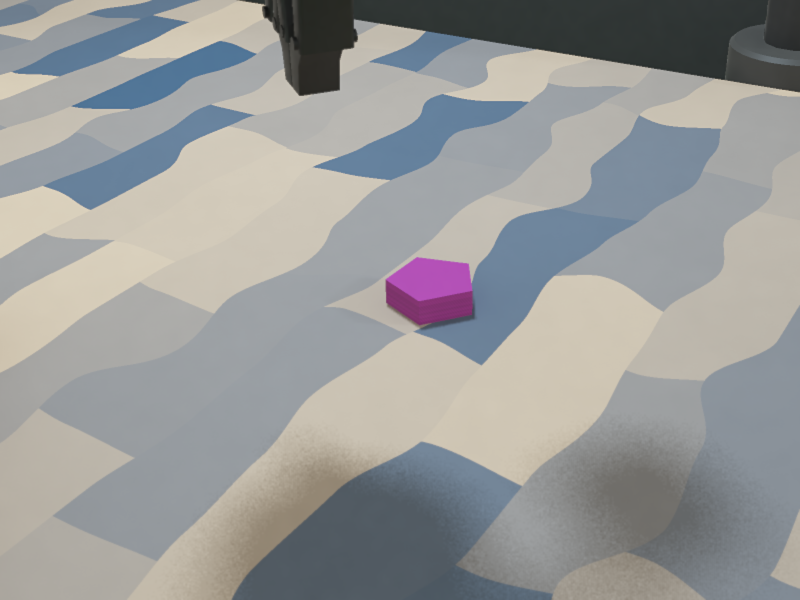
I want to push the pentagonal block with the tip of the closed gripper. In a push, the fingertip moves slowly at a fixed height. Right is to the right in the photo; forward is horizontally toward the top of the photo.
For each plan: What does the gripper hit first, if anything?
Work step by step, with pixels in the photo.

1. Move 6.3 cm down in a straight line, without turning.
Path of the gripper's tip: (312, 84) to (323, 239)
Height above the table: 13.4 cm to 7.1 cm
Nothing is in the way.
Answer: Nothing
